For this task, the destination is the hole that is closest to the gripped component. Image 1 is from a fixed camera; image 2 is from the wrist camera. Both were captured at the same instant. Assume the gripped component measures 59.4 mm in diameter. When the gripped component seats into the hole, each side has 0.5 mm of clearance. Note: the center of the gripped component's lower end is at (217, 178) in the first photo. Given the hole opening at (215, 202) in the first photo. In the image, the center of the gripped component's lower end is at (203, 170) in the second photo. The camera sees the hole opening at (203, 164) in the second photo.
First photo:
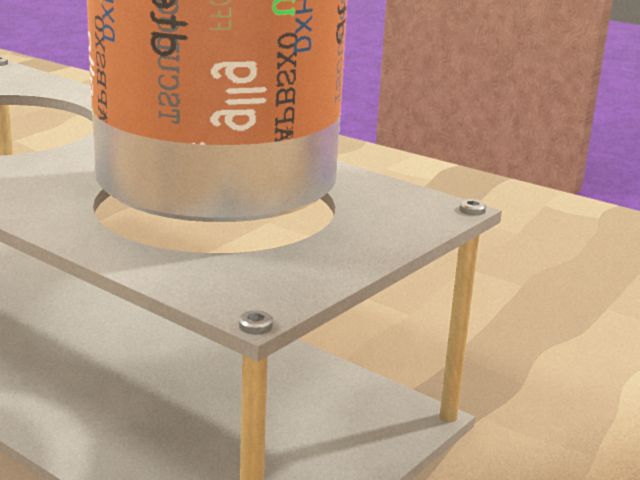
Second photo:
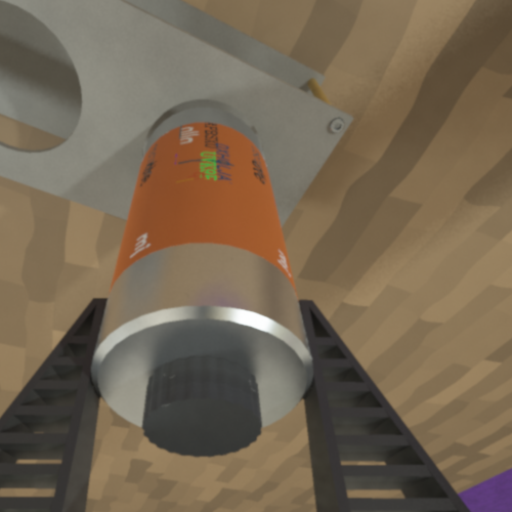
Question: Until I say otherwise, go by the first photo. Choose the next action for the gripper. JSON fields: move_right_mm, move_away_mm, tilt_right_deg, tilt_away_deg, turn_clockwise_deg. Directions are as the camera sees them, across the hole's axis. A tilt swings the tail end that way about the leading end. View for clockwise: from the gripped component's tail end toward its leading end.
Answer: {"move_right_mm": -0.3, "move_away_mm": 0.1, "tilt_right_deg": 0, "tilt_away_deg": 0, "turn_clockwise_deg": 0}
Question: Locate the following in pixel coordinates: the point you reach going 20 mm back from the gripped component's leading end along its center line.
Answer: (217, 100)
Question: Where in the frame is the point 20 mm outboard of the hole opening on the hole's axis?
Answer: (216, 126)
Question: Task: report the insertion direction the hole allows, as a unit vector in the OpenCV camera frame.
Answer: [-0.05, 0.91, 0.41]
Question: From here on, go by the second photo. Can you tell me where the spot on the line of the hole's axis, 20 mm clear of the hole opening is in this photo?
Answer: (202, 183)
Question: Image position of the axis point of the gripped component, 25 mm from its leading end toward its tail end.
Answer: (203, 196)
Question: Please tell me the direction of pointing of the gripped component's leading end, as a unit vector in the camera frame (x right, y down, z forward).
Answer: [0.00, -0.71, 0.70]
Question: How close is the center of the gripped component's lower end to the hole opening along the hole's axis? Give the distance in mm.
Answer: 7 mm
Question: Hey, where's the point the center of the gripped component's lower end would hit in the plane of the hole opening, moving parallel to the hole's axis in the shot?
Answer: (203, 164)
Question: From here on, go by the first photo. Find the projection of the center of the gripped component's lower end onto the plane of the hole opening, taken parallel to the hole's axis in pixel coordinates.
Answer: (217, 203)
